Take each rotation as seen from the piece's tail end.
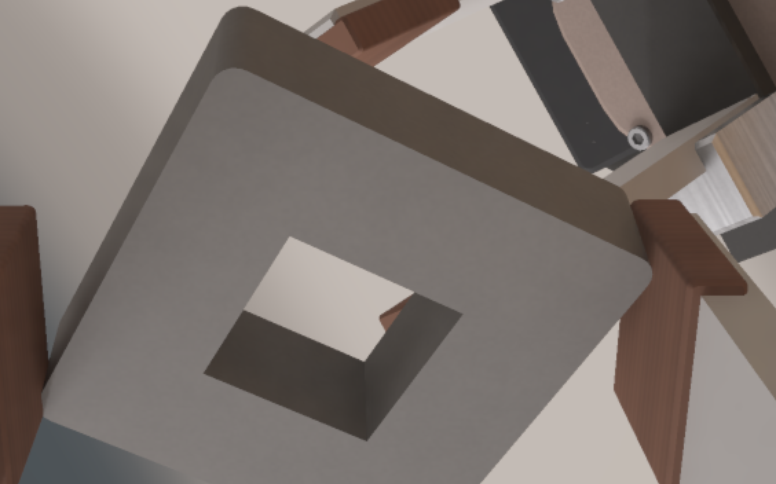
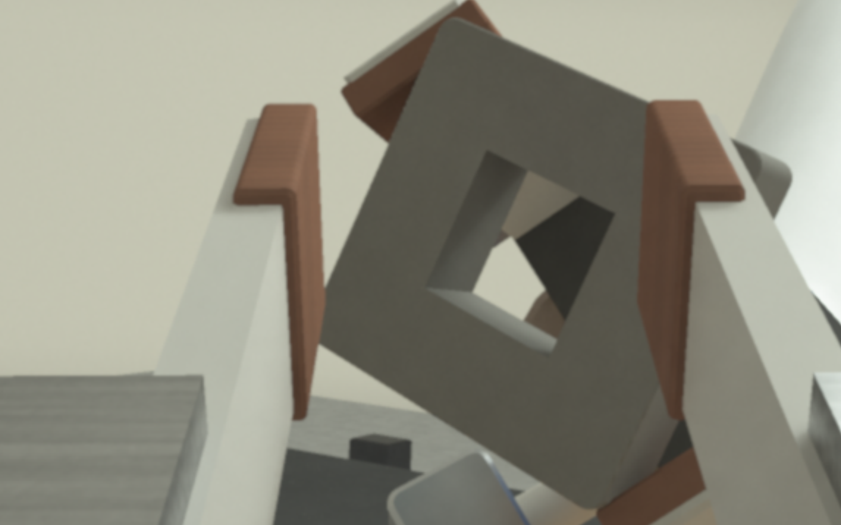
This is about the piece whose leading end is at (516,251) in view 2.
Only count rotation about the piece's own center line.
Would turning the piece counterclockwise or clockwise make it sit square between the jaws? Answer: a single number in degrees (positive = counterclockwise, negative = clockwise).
+28
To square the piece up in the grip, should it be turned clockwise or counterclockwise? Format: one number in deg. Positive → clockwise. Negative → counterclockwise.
-28
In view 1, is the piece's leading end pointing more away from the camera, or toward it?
Away
